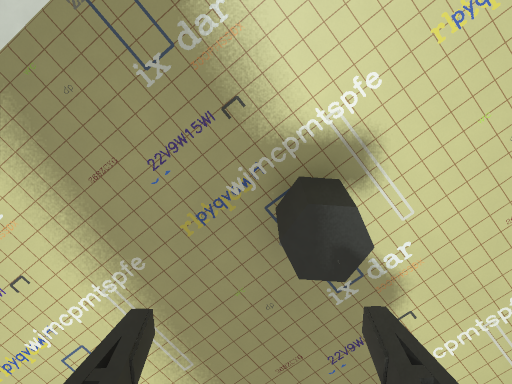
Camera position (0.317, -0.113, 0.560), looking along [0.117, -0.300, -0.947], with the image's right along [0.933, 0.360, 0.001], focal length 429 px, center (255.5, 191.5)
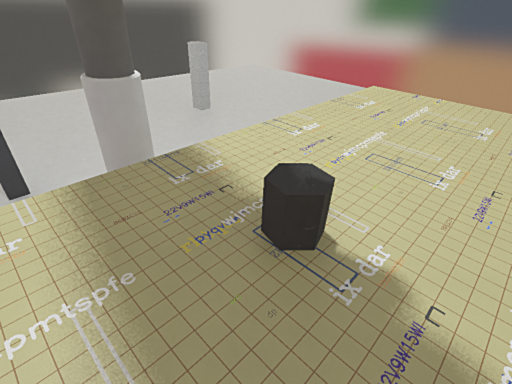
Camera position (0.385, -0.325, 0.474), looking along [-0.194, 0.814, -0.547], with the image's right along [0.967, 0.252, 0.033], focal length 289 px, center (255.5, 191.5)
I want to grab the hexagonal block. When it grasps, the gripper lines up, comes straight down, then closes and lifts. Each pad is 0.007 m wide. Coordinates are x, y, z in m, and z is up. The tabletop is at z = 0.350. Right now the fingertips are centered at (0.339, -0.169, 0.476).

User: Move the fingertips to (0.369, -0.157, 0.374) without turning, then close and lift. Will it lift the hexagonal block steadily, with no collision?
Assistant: No
